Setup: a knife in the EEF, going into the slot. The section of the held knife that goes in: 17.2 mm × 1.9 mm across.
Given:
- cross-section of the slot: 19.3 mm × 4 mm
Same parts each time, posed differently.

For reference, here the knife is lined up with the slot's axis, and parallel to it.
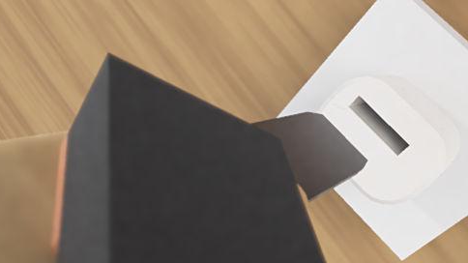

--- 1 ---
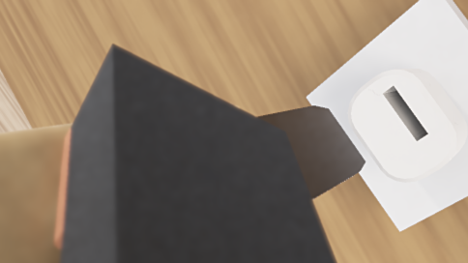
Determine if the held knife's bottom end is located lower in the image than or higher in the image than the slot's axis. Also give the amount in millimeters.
0.0 mm
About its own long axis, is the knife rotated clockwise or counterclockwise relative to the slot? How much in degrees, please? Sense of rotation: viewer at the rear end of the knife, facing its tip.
0°
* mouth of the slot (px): x=405, y=113
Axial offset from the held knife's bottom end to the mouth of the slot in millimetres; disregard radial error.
Can't tell exactly when looking along the axis: roughly 52 to 71 mm. A side view would help.
